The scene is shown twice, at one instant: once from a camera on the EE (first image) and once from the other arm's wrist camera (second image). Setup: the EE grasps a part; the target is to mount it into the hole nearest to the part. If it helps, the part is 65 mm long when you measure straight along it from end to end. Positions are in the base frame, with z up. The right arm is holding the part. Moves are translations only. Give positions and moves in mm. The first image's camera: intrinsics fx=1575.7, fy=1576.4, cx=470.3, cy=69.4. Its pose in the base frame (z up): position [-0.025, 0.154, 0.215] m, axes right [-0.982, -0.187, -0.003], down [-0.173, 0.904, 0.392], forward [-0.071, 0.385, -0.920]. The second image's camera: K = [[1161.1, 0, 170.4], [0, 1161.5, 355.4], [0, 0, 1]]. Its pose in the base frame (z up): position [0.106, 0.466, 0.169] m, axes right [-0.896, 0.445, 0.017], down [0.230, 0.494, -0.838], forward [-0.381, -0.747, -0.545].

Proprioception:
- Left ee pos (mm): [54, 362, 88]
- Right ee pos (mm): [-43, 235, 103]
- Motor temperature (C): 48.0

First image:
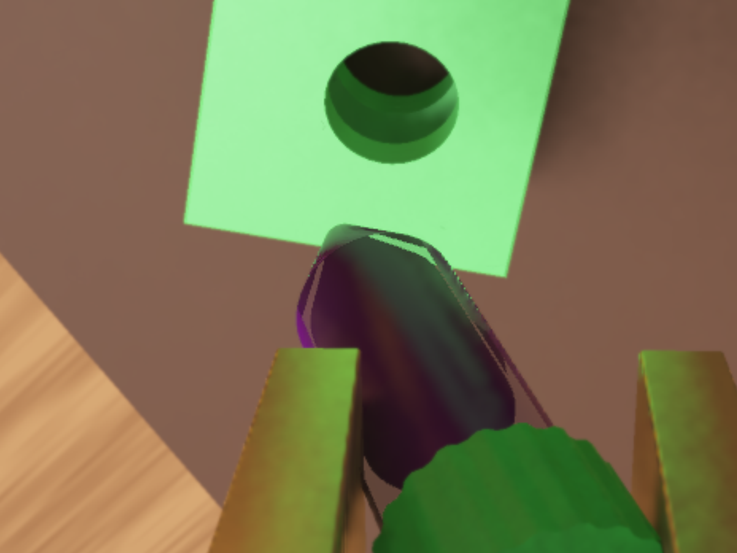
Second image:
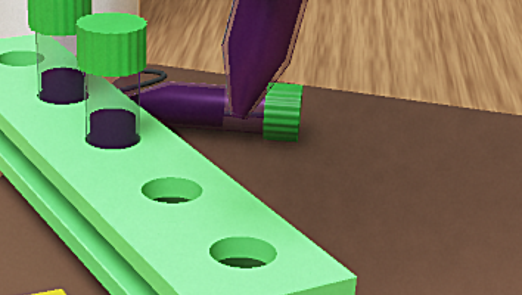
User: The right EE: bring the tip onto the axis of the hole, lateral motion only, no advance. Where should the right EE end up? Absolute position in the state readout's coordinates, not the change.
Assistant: [-46, 235, 103]

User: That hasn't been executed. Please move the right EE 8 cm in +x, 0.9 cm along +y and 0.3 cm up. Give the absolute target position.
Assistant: [37, 244, 106]

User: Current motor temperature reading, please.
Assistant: 48.0 C
